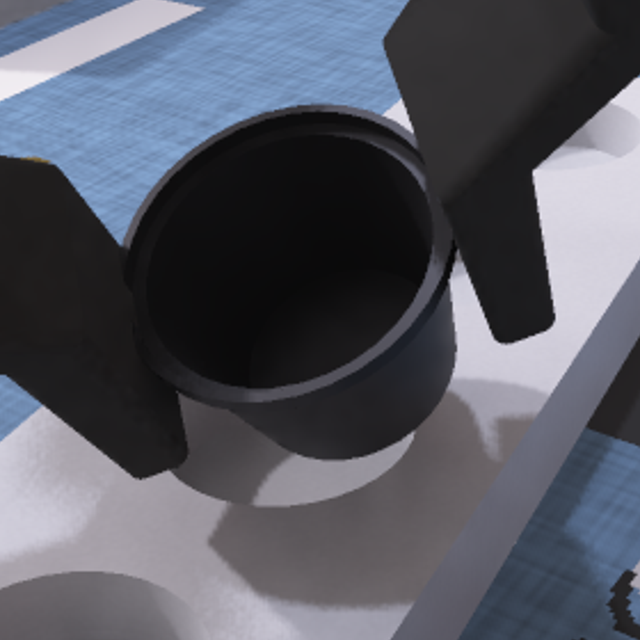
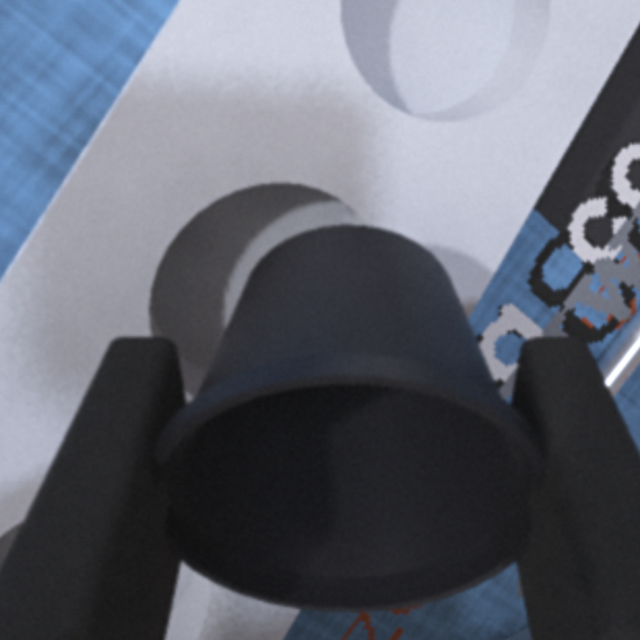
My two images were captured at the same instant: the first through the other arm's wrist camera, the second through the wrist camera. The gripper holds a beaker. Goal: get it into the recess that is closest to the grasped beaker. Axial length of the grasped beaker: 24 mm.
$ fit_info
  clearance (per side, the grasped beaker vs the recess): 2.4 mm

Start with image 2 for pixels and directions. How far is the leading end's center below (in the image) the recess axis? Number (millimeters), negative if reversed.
-1.0
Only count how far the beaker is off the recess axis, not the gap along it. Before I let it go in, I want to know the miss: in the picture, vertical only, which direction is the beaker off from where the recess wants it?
Up
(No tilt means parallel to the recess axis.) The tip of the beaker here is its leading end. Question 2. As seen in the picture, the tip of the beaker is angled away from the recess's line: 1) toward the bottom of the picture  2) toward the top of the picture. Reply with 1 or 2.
2
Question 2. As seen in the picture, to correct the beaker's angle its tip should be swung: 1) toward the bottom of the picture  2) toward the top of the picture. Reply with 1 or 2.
1
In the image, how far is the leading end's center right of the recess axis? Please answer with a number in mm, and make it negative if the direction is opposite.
7.6
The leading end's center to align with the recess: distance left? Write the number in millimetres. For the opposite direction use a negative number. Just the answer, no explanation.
7.6
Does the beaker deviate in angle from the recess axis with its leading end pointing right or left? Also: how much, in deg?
Right, 16 degrees
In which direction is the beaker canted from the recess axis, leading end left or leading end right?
Right
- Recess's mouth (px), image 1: (287, 422)
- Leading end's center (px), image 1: (348, 359)
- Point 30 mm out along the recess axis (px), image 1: (263, 188)
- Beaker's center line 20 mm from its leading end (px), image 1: (292, 264)
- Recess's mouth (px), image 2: (274, 300)
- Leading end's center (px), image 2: (349, 307)
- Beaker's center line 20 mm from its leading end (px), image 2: (348, 470)
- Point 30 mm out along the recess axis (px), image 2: (343, 436)
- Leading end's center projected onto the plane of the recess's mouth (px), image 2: (332, 286)
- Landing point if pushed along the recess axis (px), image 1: (352, 410)
